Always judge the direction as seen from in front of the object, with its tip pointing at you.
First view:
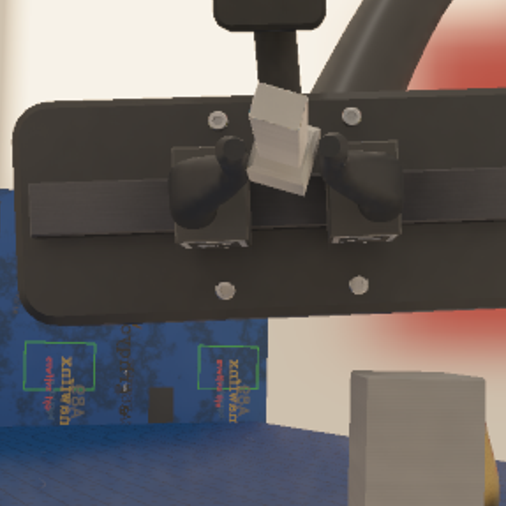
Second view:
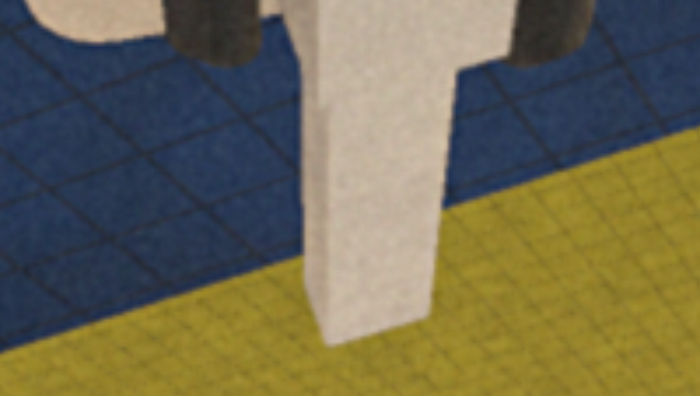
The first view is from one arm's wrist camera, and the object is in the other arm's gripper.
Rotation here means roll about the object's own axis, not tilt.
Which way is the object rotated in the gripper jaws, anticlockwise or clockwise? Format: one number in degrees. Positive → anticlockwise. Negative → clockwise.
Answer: -18
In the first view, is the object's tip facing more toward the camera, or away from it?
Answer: Toward
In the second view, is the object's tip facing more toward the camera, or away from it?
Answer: Away
